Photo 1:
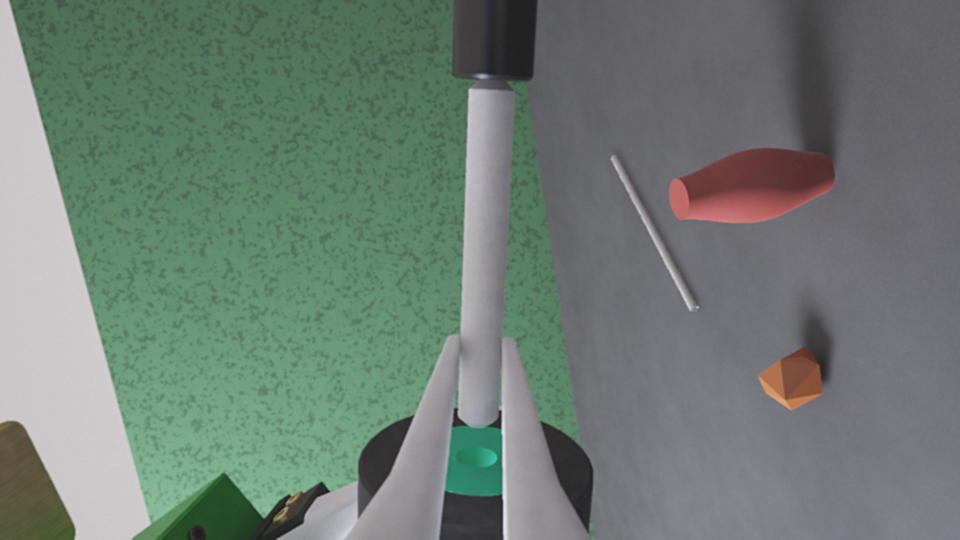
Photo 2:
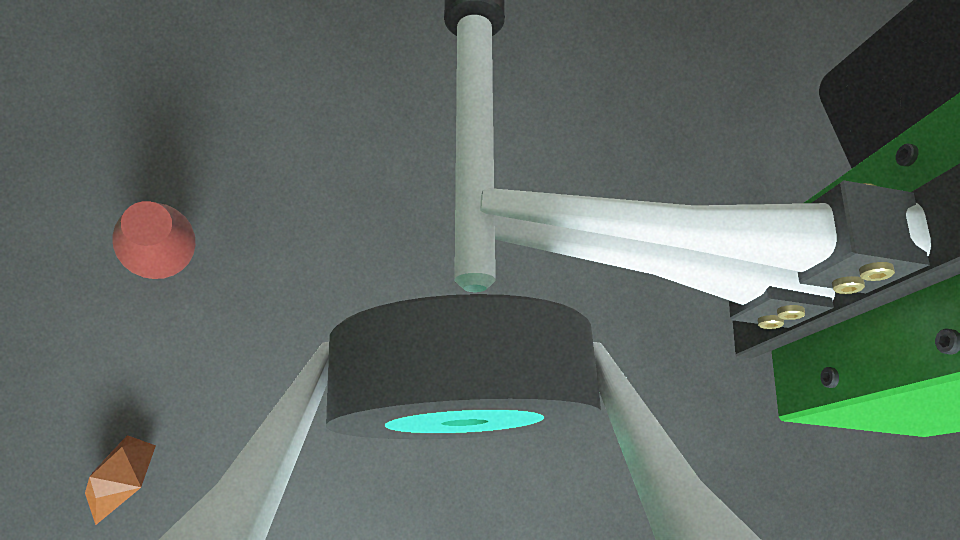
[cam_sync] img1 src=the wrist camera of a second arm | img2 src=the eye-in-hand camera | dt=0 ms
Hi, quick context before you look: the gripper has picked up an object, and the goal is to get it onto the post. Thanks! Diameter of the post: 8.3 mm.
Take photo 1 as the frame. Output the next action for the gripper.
Swing the object's tail end 2.6° away from the camera, pivoting on its leading end. Move the object 2.7 mm towards the camera. Then guide it straight on.
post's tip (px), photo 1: (477, 422)
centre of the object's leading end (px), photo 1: (476, 456)
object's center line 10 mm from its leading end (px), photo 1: (474, 498)
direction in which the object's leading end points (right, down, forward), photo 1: [0.05, -0.98, -0.21]
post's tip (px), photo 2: (475, 288)
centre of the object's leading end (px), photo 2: (461, 334)
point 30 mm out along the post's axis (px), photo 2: (475, 443)
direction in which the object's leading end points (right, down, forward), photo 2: [-0.05, -0.93, 0.37]
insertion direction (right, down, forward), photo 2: [-0.01, -0.93, 0.37]
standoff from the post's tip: 9.6 mm
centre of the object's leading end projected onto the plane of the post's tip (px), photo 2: (461, 287)
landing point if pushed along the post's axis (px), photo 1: (478, 416)

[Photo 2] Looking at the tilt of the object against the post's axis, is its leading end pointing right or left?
left
